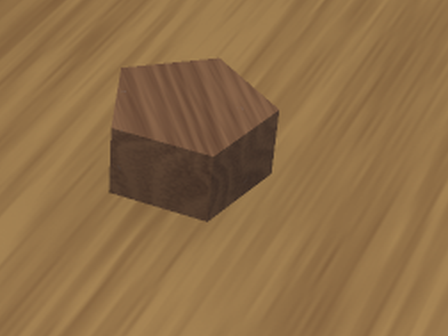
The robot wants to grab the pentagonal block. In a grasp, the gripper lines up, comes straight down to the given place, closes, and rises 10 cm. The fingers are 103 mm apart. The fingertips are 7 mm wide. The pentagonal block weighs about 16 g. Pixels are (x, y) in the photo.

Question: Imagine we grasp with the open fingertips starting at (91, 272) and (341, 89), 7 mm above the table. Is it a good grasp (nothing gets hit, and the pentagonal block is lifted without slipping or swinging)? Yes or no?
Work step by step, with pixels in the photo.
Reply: Way in: clear.
The fingers overlap it by 13 mm from their tips.
Width at the pads: 31 mm
Once gripped, the pads press on it about 20° from head-on.
Weight: about 16 g
Center of mass: (186, 135), 17 mm horizontally from the middle of where it's gripped
The pads can hold that.
Answer: Yes
